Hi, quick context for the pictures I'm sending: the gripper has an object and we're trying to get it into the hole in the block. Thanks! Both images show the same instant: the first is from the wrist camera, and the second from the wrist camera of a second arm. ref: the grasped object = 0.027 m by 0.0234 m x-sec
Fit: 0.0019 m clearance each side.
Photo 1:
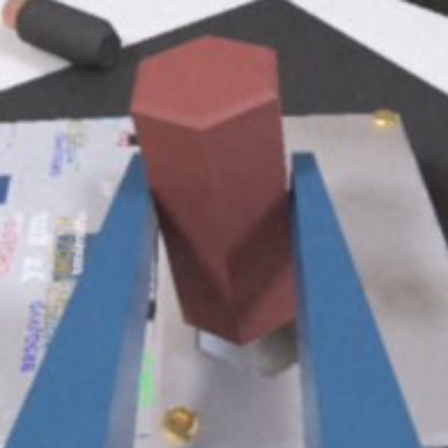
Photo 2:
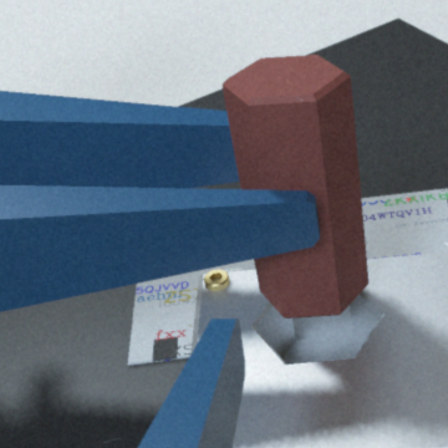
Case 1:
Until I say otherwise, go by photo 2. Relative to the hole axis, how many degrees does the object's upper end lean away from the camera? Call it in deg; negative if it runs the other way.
6
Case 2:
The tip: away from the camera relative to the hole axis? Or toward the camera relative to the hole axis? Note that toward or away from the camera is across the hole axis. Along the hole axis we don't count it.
away
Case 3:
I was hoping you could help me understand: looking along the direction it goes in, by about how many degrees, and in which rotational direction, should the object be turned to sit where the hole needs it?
3° counterclockwise
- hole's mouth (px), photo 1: [262, 312]
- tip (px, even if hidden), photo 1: [242, 296]
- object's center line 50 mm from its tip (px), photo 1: [208, 102]
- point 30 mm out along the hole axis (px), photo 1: [265, 210]
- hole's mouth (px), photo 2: [318, 319]
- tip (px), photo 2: [314, 290]
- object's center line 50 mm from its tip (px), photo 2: [289, 100]
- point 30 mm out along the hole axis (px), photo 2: [304, 223]
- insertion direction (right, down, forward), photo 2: [0.03, 0.72, 0.69]
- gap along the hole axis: 6 mm
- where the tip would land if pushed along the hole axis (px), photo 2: [317, 307]
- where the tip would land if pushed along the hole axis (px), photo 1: [242, 313]
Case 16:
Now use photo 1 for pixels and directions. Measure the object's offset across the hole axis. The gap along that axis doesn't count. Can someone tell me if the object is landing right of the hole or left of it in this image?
It's landing left of it.
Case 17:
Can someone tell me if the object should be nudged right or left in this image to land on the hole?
It should be nudged right.
